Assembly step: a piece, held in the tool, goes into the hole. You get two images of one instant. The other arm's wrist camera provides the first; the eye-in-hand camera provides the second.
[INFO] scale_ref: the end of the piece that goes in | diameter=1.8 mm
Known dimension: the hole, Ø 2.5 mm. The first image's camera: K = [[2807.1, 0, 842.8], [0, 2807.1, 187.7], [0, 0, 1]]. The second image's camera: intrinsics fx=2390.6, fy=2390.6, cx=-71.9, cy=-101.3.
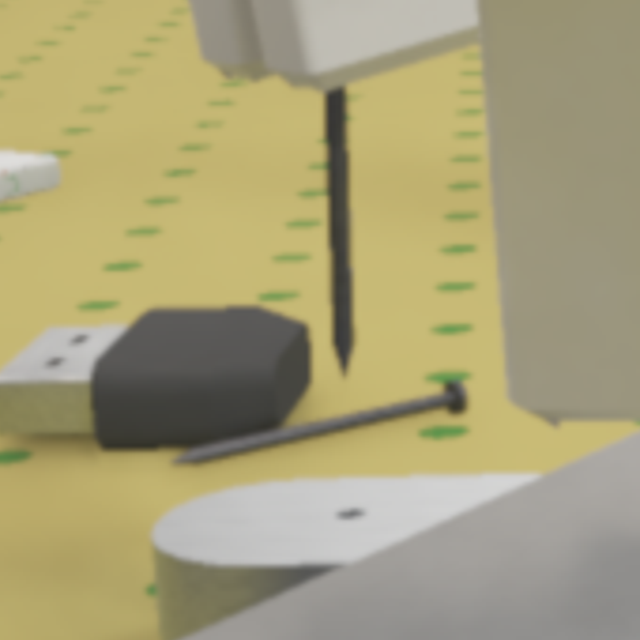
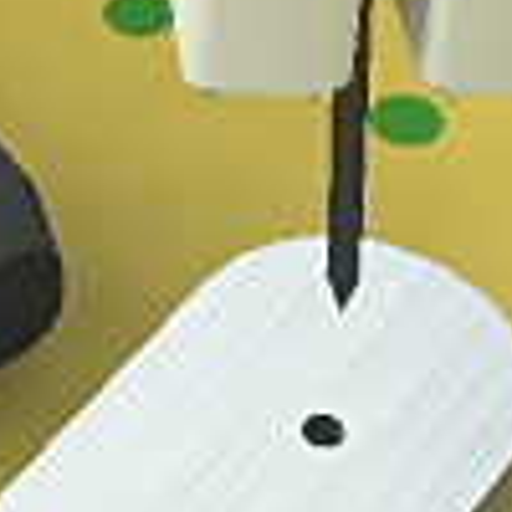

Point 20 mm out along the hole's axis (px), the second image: (351, 191)
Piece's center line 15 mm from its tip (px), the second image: (349, 115)
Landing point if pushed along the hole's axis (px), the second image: (327, 435)
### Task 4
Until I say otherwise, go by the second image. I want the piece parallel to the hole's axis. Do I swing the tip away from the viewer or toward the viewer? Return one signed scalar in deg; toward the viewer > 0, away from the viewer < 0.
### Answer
1
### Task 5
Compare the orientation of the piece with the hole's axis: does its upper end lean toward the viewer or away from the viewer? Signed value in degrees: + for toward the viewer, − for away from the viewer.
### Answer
1
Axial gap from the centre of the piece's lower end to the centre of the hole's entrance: 11.0 mm
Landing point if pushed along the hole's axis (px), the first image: (353, 512)
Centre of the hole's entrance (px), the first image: (351, 513)
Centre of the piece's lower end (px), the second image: (342, 309)
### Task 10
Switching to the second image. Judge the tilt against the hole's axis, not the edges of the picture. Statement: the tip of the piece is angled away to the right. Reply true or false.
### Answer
true
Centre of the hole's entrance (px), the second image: (323, 431)
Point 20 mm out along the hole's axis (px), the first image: (335, 266)
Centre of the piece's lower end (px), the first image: (344, 377)
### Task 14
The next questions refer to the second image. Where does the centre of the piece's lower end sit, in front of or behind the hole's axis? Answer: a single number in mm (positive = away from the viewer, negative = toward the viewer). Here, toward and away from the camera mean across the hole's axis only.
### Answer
-0.3
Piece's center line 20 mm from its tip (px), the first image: (336, 126)
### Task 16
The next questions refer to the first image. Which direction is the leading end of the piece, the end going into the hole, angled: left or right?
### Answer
left
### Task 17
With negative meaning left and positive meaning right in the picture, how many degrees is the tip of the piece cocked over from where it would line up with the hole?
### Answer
-2°
